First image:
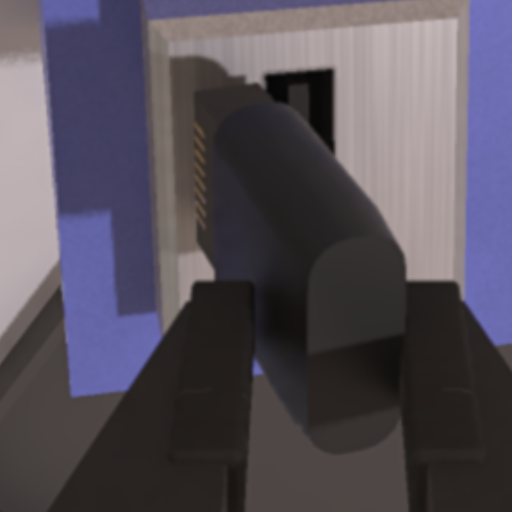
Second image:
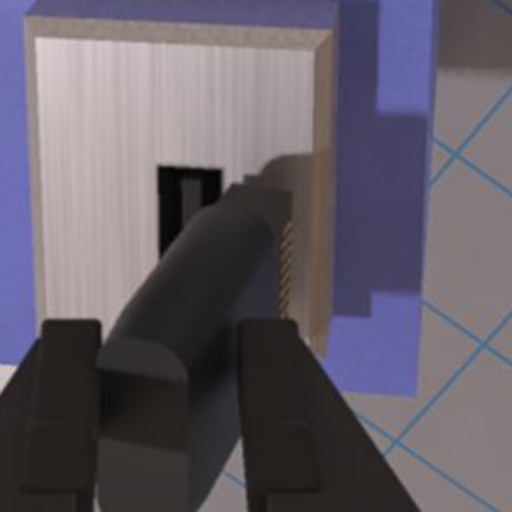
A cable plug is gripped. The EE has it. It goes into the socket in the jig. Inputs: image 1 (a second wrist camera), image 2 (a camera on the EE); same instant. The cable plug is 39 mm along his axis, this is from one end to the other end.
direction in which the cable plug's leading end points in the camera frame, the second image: [0.31, -0.31, 0.90]
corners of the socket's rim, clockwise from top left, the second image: (157,164), (223,168), (223,311), (159,306)
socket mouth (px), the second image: (190,238)

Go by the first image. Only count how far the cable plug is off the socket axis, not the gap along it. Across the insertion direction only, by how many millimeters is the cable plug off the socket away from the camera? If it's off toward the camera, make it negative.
-3 mm

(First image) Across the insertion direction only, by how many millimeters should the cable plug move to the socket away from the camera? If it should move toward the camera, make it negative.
+3 mm

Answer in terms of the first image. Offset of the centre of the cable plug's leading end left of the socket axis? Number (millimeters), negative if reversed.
+8

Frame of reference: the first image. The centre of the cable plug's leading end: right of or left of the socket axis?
left
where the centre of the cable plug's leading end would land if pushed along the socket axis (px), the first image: (223,151)
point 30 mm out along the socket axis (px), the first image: (355,286)
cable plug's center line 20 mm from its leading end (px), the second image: (205,342)
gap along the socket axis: 3 mm
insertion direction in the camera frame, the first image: [-0.21, -0.33, 0.92]
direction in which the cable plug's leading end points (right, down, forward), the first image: [-0.37, -0.31, 0.88]
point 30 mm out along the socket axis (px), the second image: (141,372)
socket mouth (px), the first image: (300,147)
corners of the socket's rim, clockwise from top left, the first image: (264,73), (334,67), (335,218), (268,225)
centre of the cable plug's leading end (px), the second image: (260,257)
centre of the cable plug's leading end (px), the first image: (226,162)
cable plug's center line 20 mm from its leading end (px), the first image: (286,247)

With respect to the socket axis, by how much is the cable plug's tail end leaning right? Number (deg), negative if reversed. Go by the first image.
+9.2

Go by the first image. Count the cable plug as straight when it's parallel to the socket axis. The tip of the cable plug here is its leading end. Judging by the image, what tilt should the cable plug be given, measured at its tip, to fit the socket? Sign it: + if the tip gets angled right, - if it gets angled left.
9.2°
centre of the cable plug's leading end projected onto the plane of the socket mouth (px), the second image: (263,246)

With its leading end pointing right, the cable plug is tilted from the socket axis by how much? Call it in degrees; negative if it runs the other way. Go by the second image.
+9.1

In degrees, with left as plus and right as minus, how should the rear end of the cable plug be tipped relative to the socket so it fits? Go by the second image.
-9.1°
